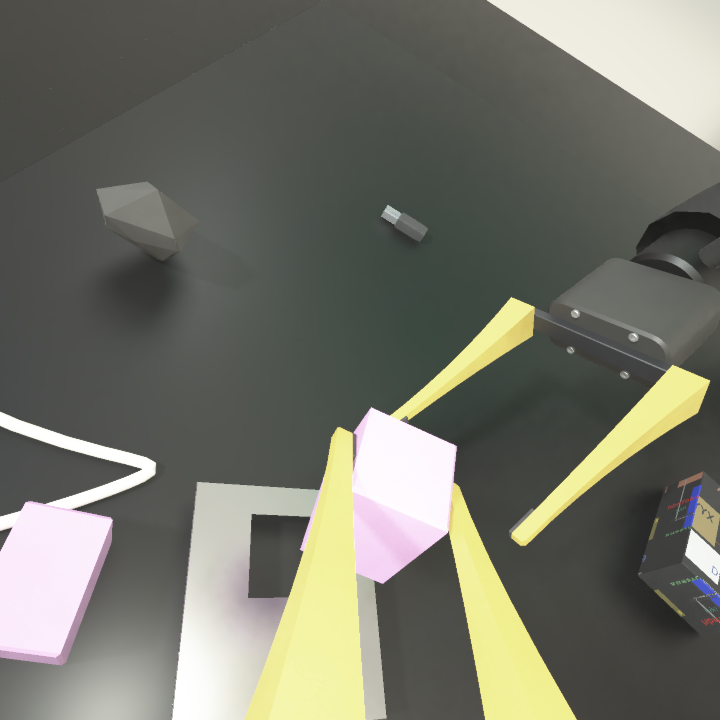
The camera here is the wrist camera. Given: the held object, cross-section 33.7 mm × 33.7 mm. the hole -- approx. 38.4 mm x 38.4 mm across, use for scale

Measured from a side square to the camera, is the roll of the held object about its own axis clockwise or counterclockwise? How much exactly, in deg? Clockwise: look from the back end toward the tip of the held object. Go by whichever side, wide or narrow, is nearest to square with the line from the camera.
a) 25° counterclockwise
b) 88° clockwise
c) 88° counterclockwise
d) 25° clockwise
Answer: a
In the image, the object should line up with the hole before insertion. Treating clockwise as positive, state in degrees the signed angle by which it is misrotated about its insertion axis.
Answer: +21°
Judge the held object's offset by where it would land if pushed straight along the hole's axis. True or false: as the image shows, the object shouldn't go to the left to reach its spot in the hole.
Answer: False
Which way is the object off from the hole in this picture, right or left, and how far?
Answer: Right, 7.9 mm
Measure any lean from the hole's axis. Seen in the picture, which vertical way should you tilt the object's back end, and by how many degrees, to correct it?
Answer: Down, 6°
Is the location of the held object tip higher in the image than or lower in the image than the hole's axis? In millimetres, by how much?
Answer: Lower, 4.3 mm
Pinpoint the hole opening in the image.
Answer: [289, 554]
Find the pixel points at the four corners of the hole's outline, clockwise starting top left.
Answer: [251, 514], [324, 517], [327, 596], [248, 598]
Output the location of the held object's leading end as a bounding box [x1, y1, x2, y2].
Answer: [303, 478, 393, 580]
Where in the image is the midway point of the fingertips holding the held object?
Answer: [396, 459]
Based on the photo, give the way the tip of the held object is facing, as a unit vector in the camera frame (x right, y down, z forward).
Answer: [-0.37, 0.62, 0.69]
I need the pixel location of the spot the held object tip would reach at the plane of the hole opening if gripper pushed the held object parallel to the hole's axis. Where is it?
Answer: [303, 565]
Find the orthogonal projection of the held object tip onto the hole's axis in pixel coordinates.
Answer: [332, 514]
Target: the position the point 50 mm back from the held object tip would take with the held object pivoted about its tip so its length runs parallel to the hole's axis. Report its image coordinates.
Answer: [408, 480]
